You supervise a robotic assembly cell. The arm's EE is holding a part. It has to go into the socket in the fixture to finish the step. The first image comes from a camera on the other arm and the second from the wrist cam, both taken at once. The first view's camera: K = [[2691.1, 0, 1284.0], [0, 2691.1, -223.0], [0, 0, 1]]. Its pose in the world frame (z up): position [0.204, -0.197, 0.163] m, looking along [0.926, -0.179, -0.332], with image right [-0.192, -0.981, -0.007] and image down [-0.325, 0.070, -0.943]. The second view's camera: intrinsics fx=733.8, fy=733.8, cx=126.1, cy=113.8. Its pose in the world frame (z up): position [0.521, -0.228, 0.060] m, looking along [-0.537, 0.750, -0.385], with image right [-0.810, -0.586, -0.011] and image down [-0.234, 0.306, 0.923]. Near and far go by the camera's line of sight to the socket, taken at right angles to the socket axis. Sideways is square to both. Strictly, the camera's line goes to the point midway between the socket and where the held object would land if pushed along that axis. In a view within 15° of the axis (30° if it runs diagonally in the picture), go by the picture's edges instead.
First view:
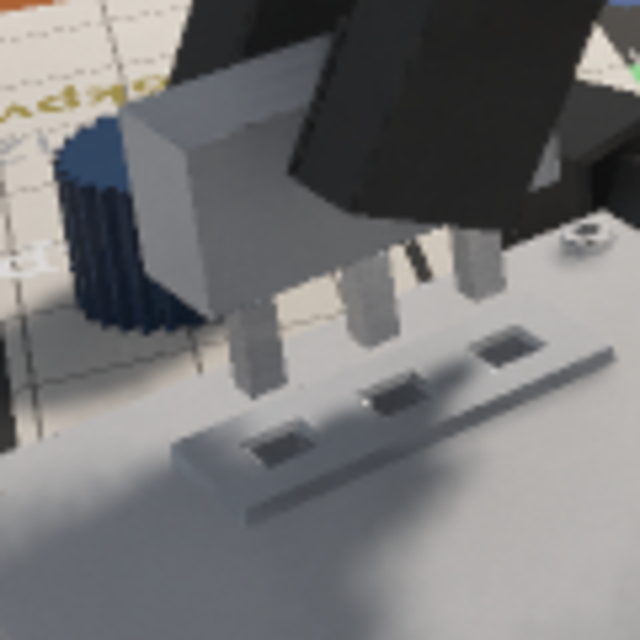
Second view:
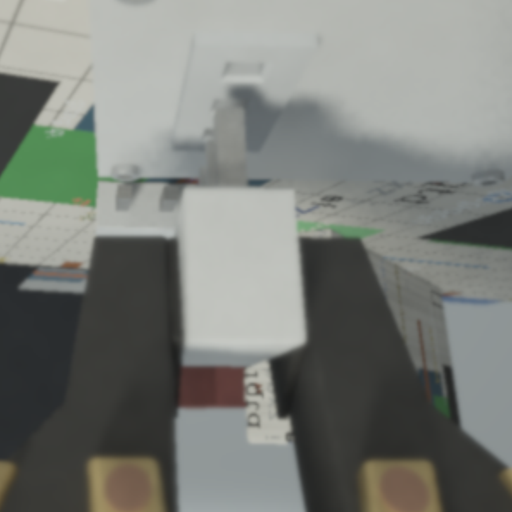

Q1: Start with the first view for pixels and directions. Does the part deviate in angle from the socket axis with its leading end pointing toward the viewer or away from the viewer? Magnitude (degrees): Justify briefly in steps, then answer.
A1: Leading end at (374, 336)
10 mm back along its center line: (362, 246)
If it were straight, that would be at (362, 246)
The difference has a component of 0.0 px toward the viewer
At about 4.75 px/mm, that's 0.0 / 4.75 = 0.0 mm
Its rear end leans asin(0.0 / 10) = 0° that way
Answer: 0°

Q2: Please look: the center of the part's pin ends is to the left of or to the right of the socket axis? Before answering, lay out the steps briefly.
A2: Leading end at (374, 336), socket at (398, 393)
Gap along the axis ≈ 5.8 mm
Pushed straight in, it lands at (381, 386)
Its miss has a component of 15.4 px to the left
Scale that way ≈ 10.67 px/mm
Offset = 15.4 / 10.67 = 1.4 mm
Answer: left

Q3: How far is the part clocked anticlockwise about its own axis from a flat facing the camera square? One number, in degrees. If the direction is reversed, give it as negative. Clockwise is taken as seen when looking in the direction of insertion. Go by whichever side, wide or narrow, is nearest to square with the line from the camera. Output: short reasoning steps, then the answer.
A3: Across its leading end, its midline runs from (243, 392) to (497, 283)
Square to the camera, that would run from (226, 364) to (517, 309)
So it's rolled about 26° anticlockwise
Answer: +26

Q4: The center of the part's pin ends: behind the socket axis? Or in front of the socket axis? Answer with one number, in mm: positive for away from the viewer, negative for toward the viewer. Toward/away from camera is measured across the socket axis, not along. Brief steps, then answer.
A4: The first view: leading end at (374, 336), socket at (398, 393)
The second view: leading end at (218, 144), socket at (232, 107)
Let g be the gap along the axis, d the offset away from the first view's camera, and s the offset to the right in the first view
s ≈ -1.4 mm
In the first view it looks 5.9 mm out along the axis: 0.86 g + 0.51 d = 5.9
In the second view it looks -2.3 mm across the axis (right is positive): -0.82 d + 0.57 s = -2.3
Solving: g = 5.8 mm, d = 1.8 mm
Answer: +1.8

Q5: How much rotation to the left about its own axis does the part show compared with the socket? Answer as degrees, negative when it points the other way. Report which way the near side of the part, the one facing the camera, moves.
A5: -2
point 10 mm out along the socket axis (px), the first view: (386, 304)
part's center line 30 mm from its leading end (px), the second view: (226, 355)
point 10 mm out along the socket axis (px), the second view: (235, 170)
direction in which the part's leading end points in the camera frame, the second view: [0.01, -0.92, 0.38]
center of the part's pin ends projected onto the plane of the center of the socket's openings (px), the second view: (217, 108)
